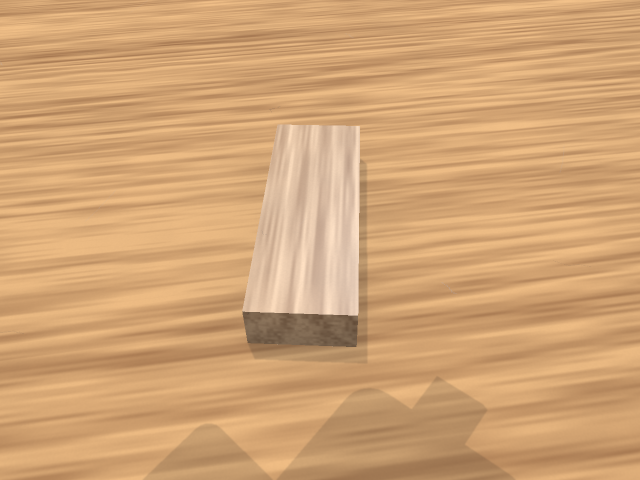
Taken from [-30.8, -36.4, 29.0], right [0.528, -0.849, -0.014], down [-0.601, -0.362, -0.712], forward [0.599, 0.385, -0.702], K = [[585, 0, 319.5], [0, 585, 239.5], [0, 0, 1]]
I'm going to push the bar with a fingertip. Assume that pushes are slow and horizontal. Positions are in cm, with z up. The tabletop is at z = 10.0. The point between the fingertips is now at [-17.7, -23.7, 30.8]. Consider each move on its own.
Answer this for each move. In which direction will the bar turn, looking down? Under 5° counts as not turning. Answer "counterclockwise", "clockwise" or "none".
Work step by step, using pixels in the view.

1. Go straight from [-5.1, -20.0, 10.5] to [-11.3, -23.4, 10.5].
Center of mass: [311, 219]
Path: [318, 100] to [311, 175]
Looking along the push, its line passes 0.3 cm right of the center of mass.
That leaves almost no lever to turn it.
Answer: none

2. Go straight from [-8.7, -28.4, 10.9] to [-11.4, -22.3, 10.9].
Center of mass: [311, 219]
Path: [423, 172] to [291, 163]
Looking along the push, its line passes 4.2 cm right of the center of mass.
Pushing on the right turns it counterclockwise.
Answer: counterclockwise

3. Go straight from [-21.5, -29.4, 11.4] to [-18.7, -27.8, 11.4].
Center of mass: [311, 219]
Path: [296, 364] to [303, 293]
The line of the push goes through the center of mass.
That leaves almost no lever to turn it.
Answer: none

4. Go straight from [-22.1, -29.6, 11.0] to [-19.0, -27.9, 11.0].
Center of mass: [311, 219]
Path: [295, 385] to [302, 306]
The line of the push goes through the center of mass.
That leaves almost no lever to turn it.
Answer: none

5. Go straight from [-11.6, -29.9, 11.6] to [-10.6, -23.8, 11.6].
Center of mass: [311, 219]
Path: [429, 205] to [325, 153]
Looking along the push, its line passes 3.6 cm right of the center of mass.
Pushing on the right turns it counterclockwise.
Answer: counterclockwise

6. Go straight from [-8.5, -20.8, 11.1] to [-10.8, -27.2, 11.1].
Center of mass: [311, 219]
Path: [298, 124] to [383, 186]
Looking along the push, its line passes 4.1 cm left of the center of mass.
Pushing on the left turns it clockwise.
Answer: clockwise

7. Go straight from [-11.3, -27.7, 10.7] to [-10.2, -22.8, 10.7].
Center of mass: [311, 219]
Path: [387, 200] to [311, 157]
Looking along the push, its line passes 3.6 cm right of the center of mass.
Pushing on the right turns it counterclockwise.
Answer: counterclockwise

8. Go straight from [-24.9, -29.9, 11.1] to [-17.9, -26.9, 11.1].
Center of mass: [311, 219]
Path: [252, 452] to [296, 277]
The line of the push goes through the center of mass.
That leaves almost no lever to turn it.
Answer: none
